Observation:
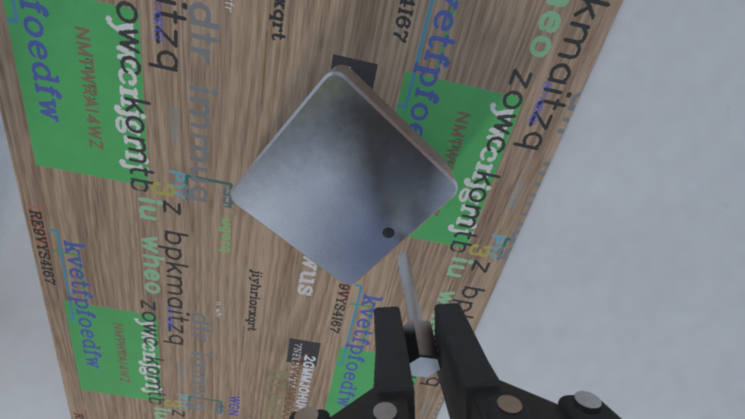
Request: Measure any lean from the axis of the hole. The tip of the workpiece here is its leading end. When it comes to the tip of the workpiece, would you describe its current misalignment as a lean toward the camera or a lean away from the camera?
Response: Toward

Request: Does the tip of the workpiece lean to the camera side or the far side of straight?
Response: It leans to the camera side, by 8°.

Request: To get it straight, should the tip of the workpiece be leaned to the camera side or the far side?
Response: Lean it 8° to the far side.

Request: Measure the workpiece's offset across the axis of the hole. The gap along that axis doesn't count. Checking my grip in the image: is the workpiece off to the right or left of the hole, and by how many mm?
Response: Right, 5 mm

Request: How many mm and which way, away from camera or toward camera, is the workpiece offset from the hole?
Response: 7 mm away from the camera.

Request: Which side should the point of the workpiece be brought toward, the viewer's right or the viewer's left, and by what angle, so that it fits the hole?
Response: The viewer's right, 3°

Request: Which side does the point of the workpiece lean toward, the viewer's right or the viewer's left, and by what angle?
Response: The viewer's left, 3°

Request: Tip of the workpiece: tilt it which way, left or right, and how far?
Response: 3° to the right
